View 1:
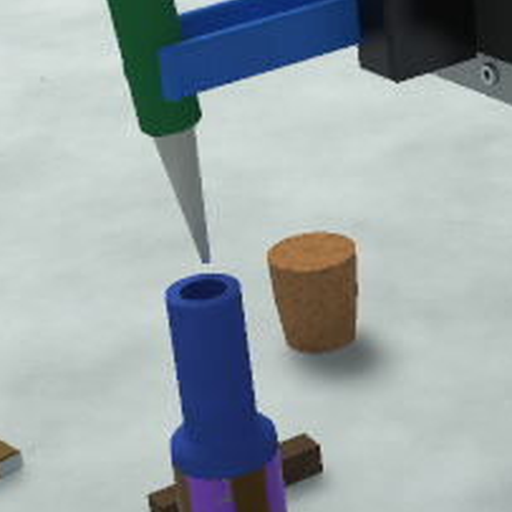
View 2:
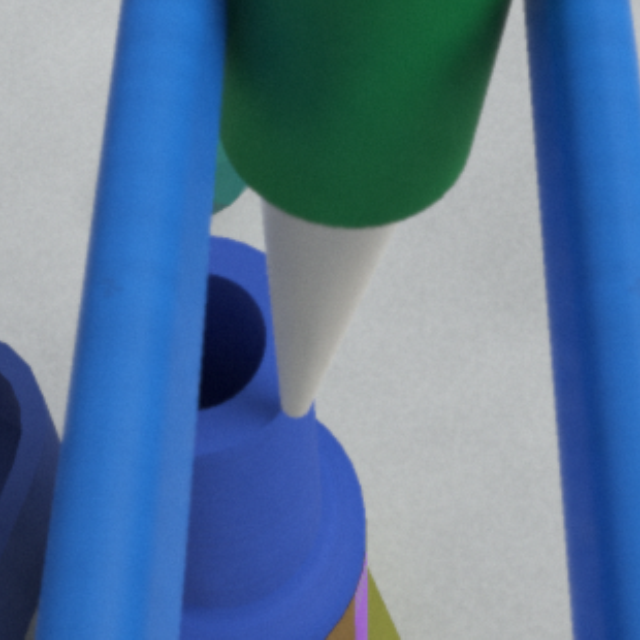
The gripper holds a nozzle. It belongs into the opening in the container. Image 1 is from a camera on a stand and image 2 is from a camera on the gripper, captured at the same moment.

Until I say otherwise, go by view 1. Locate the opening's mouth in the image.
[202, 289]
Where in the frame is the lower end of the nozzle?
[206, 262]
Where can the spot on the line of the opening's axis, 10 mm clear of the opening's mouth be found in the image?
[196, 245]
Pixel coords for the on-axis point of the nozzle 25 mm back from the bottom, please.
[178, 150]
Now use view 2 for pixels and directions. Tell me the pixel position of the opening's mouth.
[193, 340]
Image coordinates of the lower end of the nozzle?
[295, 403]
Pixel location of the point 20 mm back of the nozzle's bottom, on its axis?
[325, 236]
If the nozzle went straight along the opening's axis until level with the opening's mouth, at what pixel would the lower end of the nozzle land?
[296, 416]
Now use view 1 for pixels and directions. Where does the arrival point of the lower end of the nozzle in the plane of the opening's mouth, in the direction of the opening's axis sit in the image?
[207, 271]
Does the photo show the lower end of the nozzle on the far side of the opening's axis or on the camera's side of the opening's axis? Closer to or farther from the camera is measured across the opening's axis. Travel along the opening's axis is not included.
Far side
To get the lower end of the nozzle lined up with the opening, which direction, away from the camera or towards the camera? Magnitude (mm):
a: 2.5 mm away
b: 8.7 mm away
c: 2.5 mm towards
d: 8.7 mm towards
d
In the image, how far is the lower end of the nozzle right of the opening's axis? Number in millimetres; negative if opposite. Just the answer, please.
1.6
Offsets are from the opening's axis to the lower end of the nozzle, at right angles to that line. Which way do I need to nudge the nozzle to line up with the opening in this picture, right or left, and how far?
Left, 1.6 mm
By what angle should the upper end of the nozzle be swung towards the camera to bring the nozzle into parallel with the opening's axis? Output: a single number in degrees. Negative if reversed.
5
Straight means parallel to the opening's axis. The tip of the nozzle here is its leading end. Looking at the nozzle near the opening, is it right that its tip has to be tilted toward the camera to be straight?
No
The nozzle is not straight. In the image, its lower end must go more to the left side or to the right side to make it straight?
left
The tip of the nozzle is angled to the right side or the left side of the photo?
It is angled to the right side.
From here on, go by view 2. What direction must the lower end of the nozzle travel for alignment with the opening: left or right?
Left
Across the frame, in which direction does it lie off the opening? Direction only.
right
